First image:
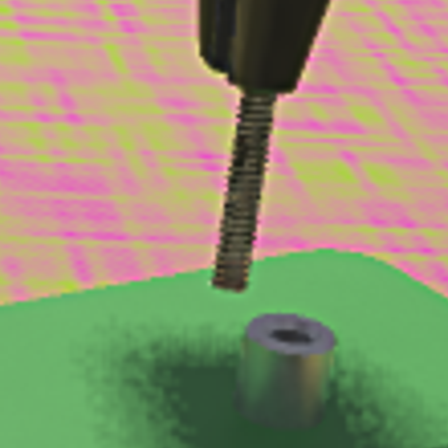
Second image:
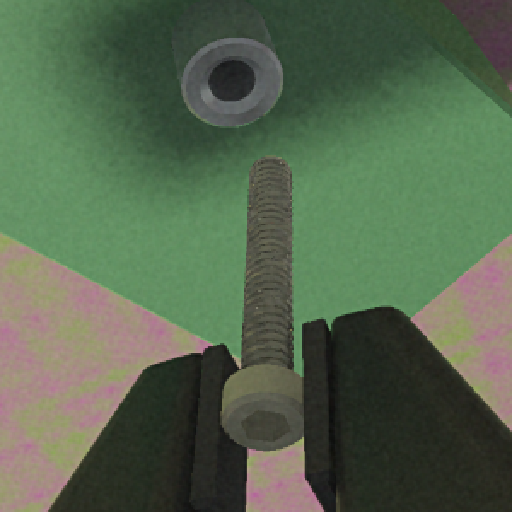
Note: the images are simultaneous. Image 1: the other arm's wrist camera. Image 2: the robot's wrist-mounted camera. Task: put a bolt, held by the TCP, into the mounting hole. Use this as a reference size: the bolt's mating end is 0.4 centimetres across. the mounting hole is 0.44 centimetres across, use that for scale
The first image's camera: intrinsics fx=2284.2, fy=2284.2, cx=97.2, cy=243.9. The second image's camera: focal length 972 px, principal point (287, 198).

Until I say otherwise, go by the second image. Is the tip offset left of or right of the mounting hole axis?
Right
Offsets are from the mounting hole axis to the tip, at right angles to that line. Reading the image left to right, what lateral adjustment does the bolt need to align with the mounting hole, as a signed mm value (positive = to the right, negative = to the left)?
-1 mm
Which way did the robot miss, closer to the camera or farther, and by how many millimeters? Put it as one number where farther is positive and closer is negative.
+7 mm
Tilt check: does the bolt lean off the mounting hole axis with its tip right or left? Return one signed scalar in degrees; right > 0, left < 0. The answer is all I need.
11
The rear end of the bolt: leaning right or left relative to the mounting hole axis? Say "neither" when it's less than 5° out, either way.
Left
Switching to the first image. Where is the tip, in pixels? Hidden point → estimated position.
(229, 287)
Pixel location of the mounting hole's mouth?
(291, 331)
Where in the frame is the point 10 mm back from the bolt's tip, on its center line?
(244, 191)
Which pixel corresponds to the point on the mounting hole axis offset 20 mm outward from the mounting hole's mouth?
(321, 150)
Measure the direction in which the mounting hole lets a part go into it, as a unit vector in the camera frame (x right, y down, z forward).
[-0.11, 0.91, 0.39]
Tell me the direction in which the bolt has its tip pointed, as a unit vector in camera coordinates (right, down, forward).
[-0.14, 0.97, 0.21]
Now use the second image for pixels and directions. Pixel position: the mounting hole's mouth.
(233, 86)
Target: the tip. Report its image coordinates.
(270, 171)
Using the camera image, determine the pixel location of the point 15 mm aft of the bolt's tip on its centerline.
(268, 282)
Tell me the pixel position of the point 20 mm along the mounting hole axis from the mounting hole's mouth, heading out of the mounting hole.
(272, 218)
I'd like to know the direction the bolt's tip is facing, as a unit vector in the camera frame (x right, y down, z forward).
[0.00, -0.61, 0.79]
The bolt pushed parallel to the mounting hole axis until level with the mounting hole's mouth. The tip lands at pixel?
(262, 144)
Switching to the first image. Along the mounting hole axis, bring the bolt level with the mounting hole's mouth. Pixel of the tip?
(222, 328)
